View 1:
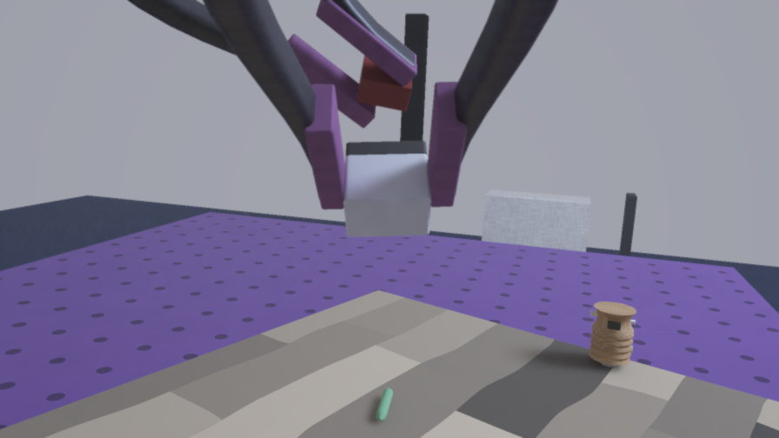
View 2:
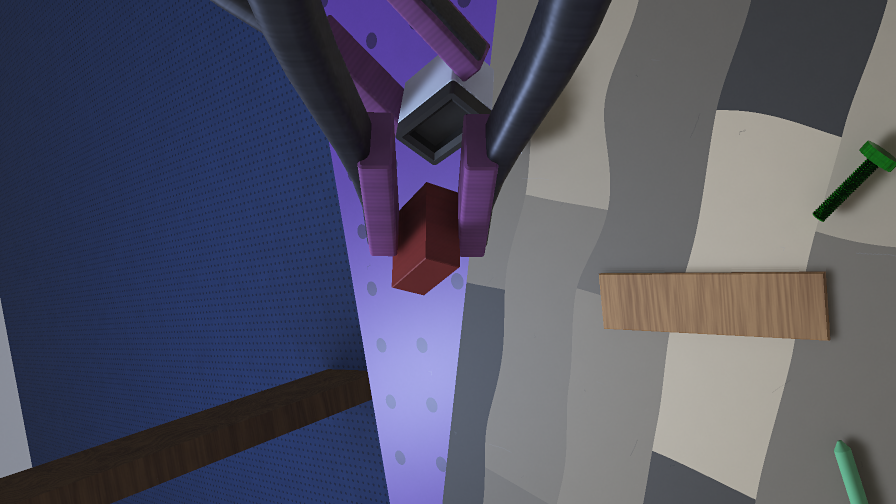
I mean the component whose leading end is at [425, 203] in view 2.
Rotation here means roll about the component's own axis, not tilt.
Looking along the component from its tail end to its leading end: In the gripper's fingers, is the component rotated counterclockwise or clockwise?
clockwise

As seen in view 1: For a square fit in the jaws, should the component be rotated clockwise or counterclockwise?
clockwise

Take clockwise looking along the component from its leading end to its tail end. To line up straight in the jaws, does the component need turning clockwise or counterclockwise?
clockwise

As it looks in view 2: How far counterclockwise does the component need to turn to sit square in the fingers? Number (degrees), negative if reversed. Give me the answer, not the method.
29
